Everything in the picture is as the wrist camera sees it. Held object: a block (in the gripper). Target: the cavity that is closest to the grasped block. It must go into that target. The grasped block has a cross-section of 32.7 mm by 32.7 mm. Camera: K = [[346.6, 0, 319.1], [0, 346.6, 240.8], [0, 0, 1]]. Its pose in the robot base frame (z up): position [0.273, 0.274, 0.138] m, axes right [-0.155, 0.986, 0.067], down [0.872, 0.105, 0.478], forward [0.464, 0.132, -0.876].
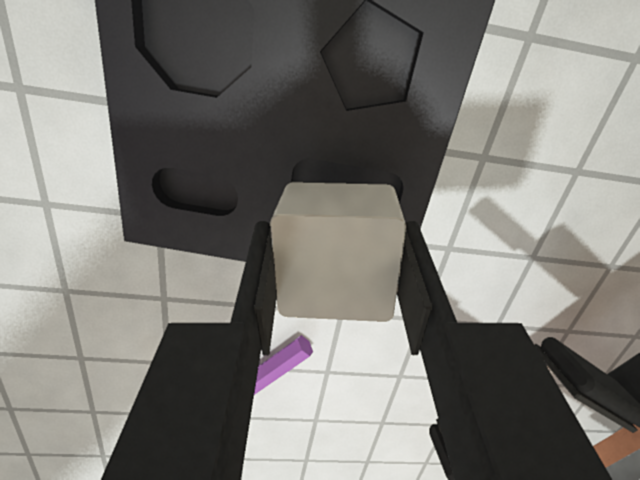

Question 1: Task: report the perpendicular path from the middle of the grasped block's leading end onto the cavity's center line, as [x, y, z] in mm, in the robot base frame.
[3.6, 1.0, 0.1]

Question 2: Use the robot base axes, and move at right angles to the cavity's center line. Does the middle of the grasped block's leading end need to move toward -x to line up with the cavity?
No

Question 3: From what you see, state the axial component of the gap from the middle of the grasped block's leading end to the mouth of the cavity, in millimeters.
20 mm

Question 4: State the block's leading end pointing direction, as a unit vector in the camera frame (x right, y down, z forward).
[0.07, -0.49, 0.87]

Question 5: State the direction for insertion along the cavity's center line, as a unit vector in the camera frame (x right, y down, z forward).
[0.07, -0.46, 0.89]

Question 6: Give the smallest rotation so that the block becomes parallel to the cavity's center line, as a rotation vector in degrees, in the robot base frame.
[0, -2, 0]

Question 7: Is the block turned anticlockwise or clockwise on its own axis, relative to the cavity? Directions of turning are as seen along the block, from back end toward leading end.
Anticlockwise

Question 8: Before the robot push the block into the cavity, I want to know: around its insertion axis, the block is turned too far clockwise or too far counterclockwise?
Too far counterclockwise

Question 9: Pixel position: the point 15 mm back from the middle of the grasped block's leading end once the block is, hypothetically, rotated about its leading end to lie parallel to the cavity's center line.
(337, 255)

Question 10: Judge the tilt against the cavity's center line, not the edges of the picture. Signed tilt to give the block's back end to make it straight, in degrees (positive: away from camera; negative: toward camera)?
-2°

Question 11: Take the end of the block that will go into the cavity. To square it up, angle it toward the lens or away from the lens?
Away from the lens

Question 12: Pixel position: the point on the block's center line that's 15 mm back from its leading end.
(336, 257)

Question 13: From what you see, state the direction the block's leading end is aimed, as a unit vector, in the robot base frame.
[-0.04, 0.14, -0.99]

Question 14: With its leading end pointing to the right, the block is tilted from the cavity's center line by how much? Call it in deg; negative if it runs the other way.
0

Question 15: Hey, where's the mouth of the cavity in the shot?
(340, 217)

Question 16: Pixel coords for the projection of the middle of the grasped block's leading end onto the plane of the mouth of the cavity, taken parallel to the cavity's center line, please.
(339, 208)

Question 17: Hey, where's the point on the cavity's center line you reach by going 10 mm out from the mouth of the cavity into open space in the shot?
(340, 229)

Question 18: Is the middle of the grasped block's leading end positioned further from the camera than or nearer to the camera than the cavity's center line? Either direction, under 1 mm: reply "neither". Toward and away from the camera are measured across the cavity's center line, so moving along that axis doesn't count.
Nearer

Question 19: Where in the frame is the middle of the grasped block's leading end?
(338, 232)

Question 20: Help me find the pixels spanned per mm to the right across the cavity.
2.7
